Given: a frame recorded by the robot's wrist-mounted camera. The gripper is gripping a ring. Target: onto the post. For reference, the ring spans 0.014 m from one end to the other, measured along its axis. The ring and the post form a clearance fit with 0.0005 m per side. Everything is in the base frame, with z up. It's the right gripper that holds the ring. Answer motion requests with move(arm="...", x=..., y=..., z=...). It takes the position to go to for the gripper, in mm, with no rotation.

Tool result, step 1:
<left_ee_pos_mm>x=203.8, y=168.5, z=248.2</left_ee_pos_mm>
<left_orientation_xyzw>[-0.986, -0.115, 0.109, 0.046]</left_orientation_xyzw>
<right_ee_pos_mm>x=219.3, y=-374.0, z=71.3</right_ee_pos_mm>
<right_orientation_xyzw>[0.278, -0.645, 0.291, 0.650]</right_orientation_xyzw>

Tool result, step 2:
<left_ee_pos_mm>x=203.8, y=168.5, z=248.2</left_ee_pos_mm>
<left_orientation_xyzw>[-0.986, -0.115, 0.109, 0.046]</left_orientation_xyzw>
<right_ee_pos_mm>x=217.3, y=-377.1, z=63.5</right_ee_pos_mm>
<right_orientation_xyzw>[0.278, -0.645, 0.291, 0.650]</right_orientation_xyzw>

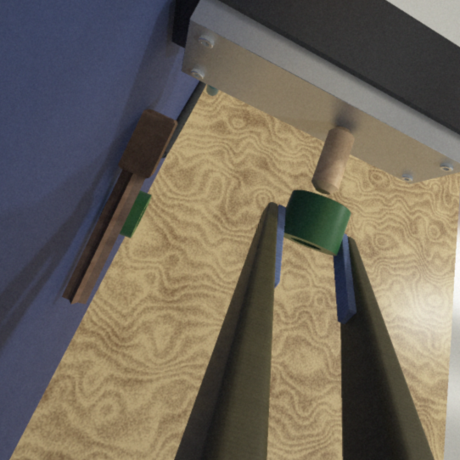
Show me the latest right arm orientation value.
[0.278, -0.645, 0.291, 0.650]
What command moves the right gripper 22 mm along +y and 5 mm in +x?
move(arm="right", x=222.3, y=-355.1, z=63.5)
